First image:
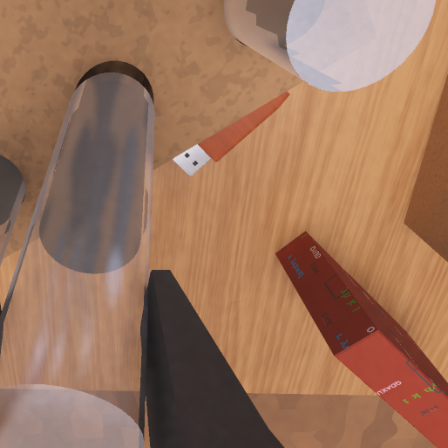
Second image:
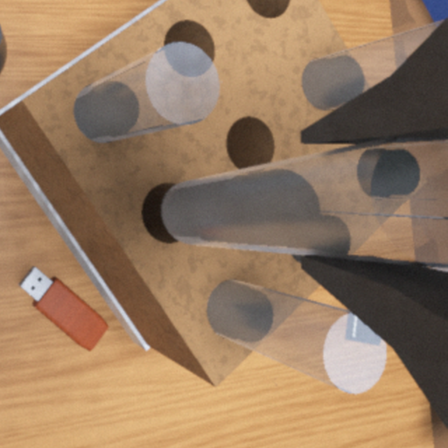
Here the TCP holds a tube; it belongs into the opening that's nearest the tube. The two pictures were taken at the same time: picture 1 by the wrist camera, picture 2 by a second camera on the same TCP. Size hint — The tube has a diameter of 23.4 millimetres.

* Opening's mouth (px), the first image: (112, 104)
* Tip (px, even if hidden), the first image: (110, 114)
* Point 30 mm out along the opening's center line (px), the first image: (114, 136)
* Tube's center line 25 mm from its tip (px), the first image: (102, 163)
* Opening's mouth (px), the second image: (169, 212)
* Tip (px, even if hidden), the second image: (191, 212)
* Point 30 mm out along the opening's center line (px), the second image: (221, 217)
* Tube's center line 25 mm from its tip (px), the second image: (227, 210)
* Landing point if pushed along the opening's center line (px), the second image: (170, 210)
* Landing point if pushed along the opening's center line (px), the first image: (110, 102)
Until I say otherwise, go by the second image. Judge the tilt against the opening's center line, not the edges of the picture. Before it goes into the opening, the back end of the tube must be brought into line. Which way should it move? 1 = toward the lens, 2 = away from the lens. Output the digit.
2
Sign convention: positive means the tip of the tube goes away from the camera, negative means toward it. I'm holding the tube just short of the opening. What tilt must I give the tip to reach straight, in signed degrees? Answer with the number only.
-11
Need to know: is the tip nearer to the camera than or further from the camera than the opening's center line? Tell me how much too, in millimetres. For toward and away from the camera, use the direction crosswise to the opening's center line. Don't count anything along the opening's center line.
0.6 mm further
